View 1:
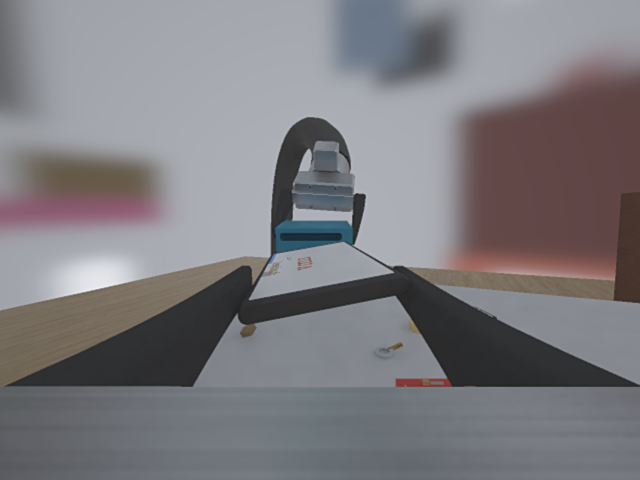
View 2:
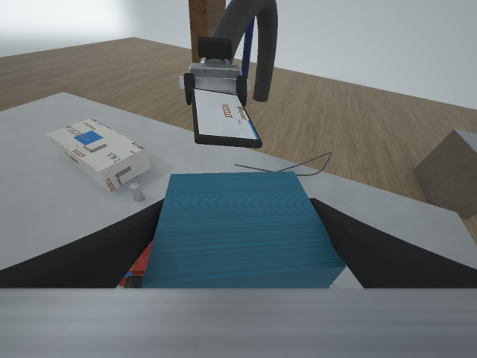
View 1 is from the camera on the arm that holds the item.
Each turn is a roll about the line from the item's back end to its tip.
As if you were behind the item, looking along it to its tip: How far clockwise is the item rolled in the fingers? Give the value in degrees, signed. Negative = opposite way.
-9.3

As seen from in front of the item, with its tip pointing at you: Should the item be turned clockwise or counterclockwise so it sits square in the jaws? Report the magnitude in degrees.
Counterclockwise, 9.3°

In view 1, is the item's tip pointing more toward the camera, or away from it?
Away
